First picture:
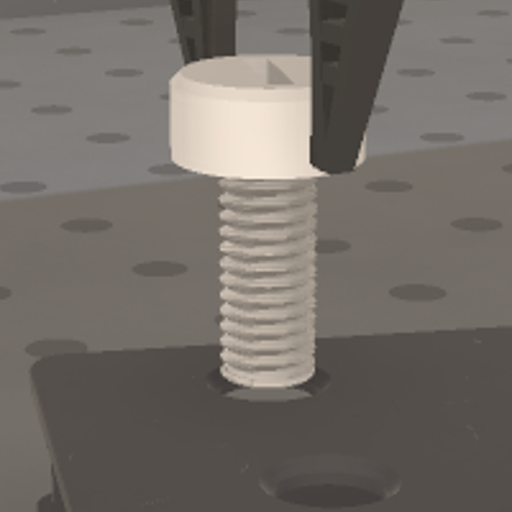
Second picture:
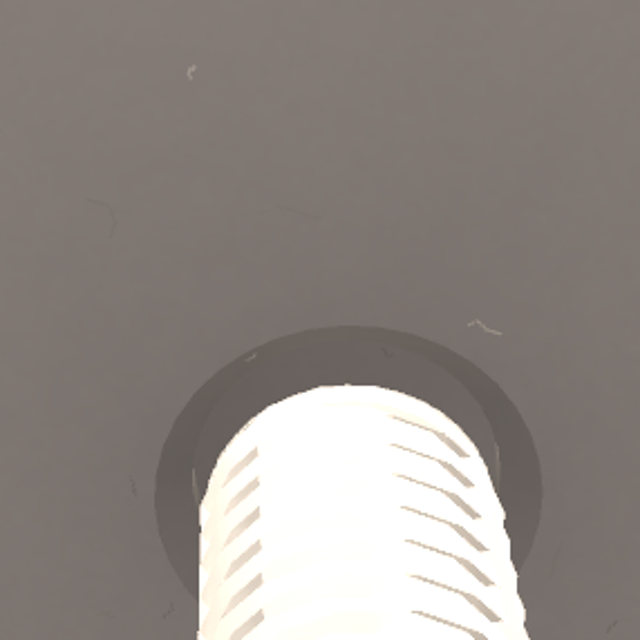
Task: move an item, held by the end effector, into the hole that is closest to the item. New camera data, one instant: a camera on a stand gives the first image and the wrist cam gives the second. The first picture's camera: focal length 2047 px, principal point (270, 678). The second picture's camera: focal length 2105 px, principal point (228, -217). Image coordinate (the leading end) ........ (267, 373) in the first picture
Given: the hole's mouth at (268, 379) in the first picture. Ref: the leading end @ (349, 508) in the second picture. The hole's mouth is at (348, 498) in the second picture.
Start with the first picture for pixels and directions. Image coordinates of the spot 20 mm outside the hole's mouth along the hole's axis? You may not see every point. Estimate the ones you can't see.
(268, 260)
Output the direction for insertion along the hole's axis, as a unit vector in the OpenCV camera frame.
[0.00, 0.89, 0.46]
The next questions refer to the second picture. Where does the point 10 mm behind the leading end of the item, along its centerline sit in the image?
(360, 632)
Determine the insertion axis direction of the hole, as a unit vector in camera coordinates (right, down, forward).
[0.00, -0.27, 0.96]
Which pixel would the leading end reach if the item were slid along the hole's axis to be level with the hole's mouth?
(347, 496)
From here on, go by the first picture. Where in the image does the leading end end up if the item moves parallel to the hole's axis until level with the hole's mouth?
(267, 379)
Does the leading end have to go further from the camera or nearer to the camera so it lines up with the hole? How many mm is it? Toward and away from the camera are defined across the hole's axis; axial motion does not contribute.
further, 0.1 mm
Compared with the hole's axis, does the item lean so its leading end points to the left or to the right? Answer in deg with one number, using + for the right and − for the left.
0
